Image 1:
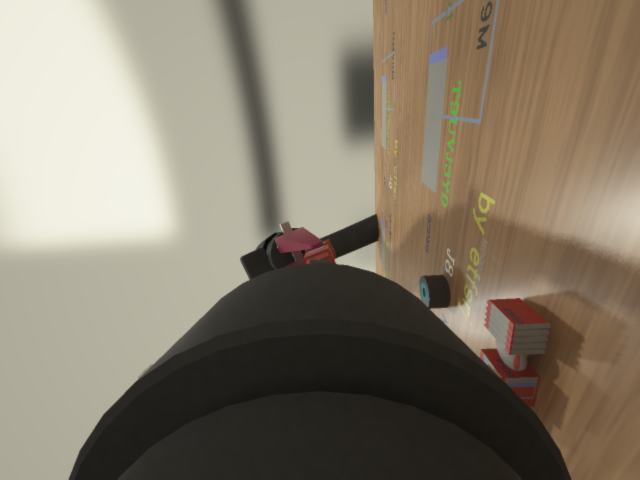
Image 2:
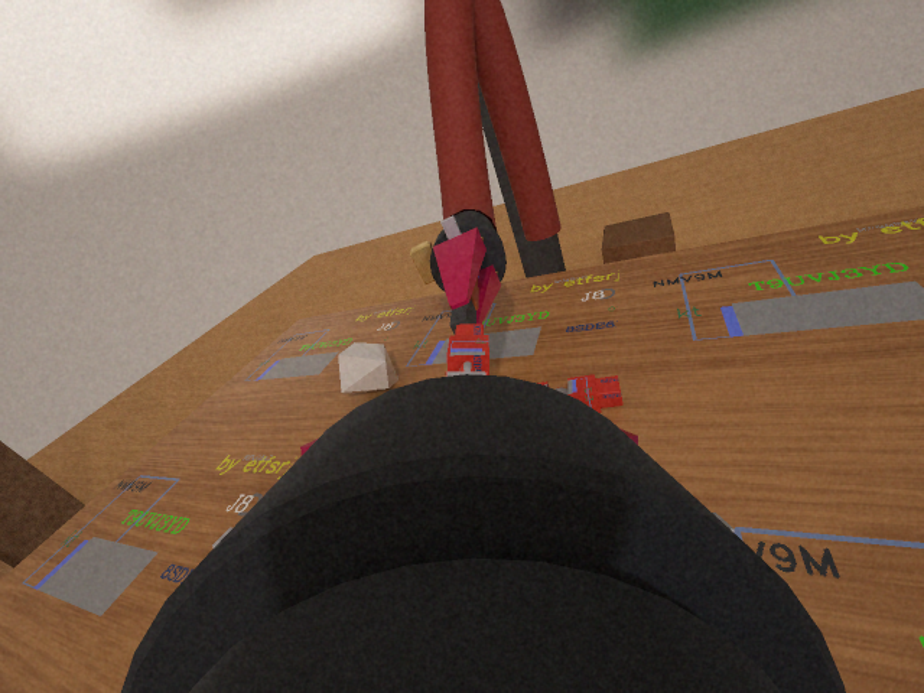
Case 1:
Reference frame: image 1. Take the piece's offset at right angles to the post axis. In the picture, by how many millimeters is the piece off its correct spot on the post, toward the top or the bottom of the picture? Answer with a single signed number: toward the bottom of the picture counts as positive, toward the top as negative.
+5 mm

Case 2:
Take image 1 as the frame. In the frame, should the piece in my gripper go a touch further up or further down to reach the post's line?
up

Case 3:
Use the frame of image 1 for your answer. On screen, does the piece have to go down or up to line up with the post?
Up
